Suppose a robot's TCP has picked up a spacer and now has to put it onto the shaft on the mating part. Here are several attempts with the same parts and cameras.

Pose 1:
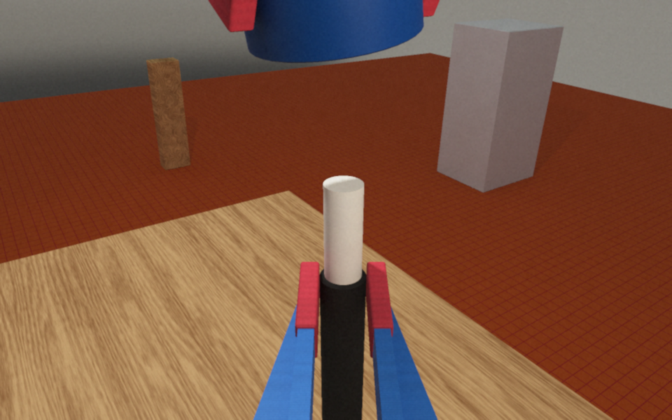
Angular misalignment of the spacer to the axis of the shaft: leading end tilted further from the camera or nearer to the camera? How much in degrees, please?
6 degrees further
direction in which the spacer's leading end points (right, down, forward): [0.13, 0.84, 0.53]

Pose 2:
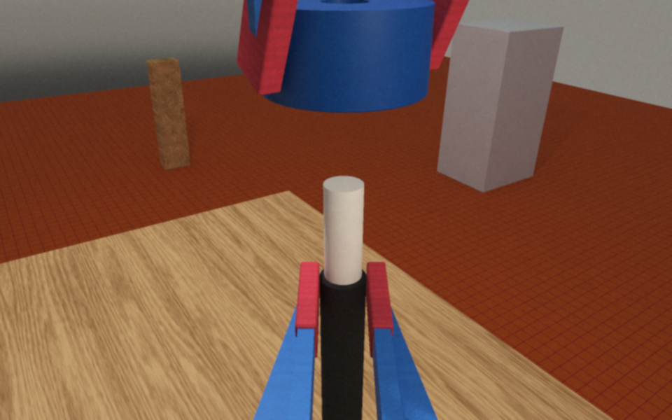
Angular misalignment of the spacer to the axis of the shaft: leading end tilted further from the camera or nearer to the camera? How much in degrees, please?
0 degrees
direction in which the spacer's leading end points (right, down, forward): [0.00, 0.89, 0.45]

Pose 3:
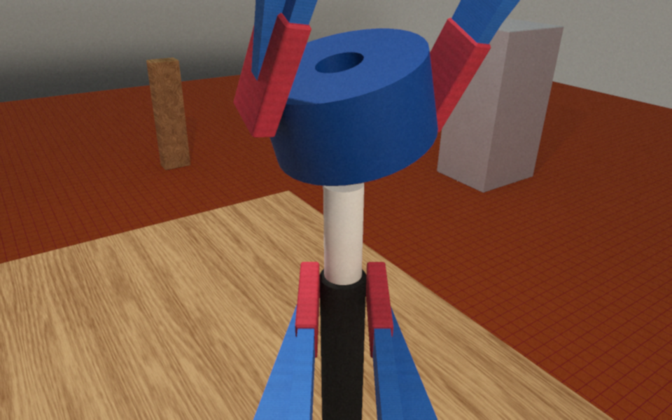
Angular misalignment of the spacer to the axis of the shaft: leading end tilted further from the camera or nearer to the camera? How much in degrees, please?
10 degrees further
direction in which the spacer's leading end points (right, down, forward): [0.21, 0.78, 0.58]

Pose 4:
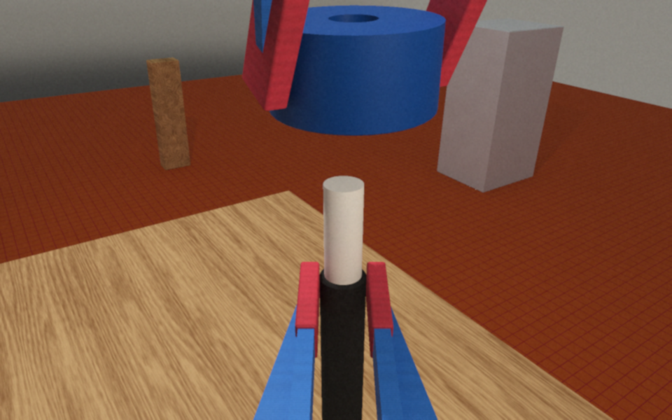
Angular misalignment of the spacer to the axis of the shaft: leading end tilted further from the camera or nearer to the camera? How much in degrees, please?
3 degrees further
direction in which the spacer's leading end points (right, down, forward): [0.01, 0.87, 0.48]

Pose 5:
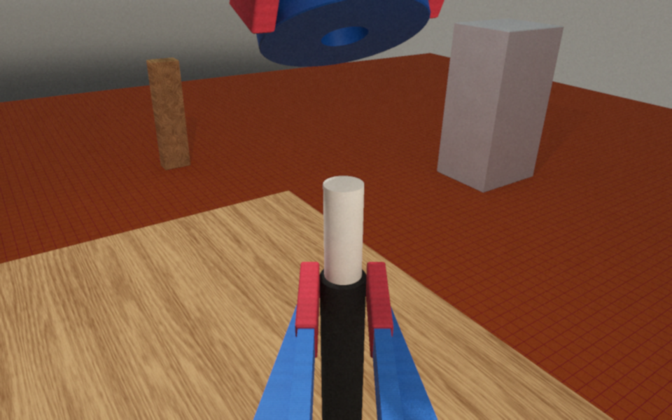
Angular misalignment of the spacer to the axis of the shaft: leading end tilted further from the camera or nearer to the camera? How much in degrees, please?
28 degrees nearer
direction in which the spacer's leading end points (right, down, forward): [0.19, 0.98, -0.03]

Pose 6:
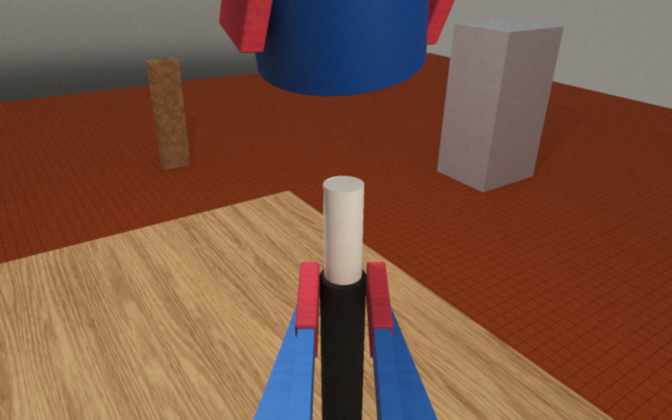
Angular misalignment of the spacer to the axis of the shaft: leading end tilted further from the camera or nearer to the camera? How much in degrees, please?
12 degrees further
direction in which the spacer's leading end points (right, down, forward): [0.07, 0.78, 0.62]

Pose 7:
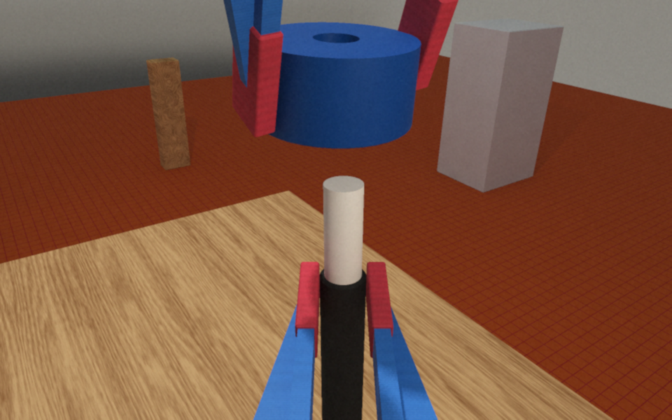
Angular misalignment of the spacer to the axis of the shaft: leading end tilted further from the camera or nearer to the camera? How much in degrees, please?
3 degrees further
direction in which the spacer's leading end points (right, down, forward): [-0.04, 0.87, 0.50]

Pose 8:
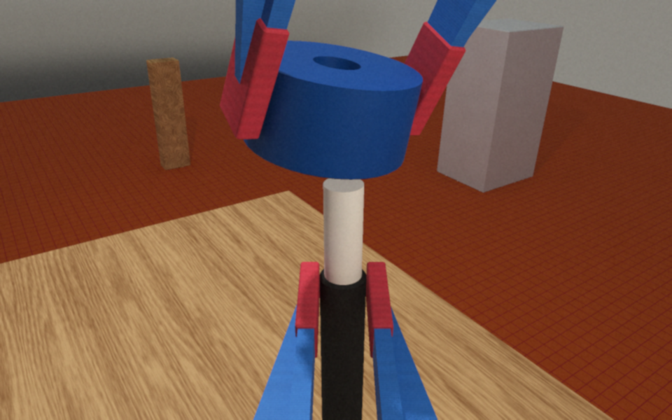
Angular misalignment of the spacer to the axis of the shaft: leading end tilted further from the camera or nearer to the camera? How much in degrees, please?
2 degrees further
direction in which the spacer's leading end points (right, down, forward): [-0.16, 0.87, 0.48]
